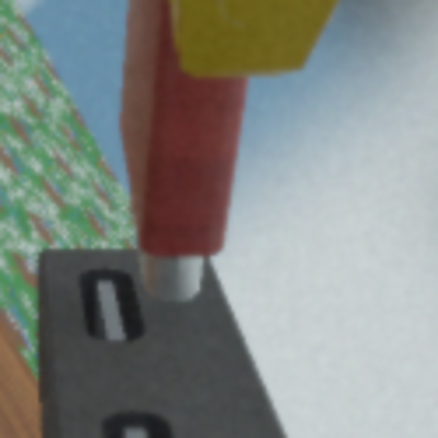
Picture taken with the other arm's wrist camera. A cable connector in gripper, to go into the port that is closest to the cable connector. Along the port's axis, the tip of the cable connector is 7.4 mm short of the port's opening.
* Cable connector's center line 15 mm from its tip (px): [174, 126]
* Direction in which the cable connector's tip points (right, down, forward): [-0.01, 0.73, 0.69]
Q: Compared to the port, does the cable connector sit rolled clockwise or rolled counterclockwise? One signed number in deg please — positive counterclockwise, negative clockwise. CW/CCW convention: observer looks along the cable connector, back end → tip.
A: 1
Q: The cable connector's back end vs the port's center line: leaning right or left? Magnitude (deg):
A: 2° right
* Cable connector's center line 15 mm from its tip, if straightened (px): [169, 109]
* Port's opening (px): [110, 303]
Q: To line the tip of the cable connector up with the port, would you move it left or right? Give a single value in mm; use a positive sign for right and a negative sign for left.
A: -5.6
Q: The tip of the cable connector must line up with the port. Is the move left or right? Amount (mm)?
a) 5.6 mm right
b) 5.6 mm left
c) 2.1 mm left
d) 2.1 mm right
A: b
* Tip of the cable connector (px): [162, 241]
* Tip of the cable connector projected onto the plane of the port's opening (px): [159, 301]
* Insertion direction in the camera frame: [0.00, 0.90, 0.44]
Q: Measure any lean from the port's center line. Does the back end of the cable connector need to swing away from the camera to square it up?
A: Yes
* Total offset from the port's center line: 5.7 mm
